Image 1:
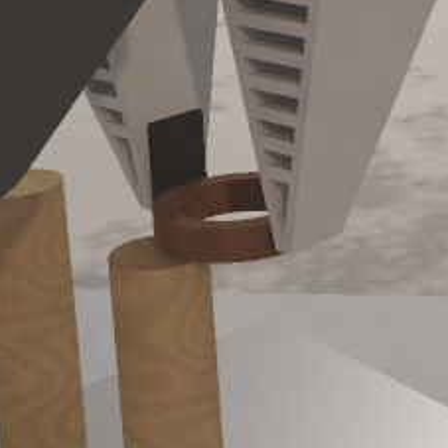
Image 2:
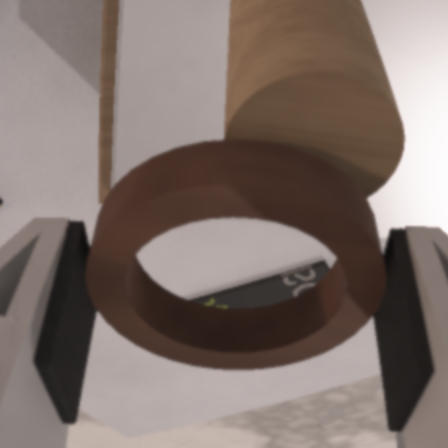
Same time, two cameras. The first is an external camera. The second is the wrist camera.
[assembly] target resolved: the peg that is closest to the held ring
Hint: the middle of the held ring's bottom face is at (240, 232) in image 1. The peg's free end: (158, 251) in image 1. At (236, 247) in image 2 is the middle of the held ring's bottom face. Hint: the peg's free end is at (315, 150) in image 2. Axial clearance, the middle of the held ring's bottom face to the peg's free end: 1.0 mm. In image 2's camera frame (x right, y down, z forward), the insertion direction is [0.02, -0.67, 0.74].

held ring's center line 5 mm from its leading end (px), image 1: (238, 201)
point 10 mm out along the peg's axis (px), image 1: (153, 187)
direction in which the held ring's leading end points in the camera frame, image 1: [0.02, 0.98, 0.20]
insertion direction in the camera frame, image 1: [0.02, 0.98, 0.20]
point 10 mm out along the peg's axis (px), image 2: (326, 244)
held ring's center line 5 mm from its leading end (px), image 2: (235, 291)
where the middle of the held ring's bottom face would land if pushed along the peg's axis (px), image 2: (236, 239)
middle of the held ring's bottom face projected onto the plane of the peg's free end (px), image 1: (241, 239)
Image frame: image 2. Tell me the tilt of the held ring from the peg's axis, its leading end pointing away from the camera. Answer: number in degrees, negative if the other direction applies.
0
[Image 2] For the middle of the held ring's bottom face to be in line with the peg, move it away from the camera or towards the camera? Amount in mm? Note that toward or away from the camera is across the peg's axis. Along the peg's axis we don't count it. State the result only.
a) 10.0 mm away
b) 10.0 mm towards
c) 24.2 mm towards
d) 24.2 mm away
b
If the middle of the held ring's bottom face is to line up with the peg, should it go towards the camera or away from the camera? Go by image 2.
towards
